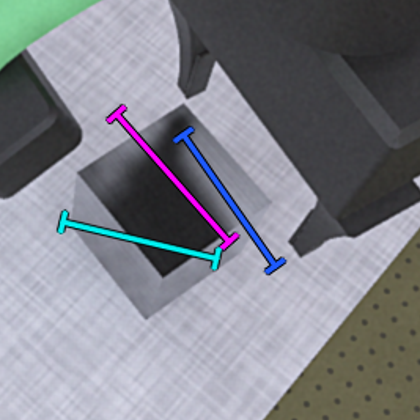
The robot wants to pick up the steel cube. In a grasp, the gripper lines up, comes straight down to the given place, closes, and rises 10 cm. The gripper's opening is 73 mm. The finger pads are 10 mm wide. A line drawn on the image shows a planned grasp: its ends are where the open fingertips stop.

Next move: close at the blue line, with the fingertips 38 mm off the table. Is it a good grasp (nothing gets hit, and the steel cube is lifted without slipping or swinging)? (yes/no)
no
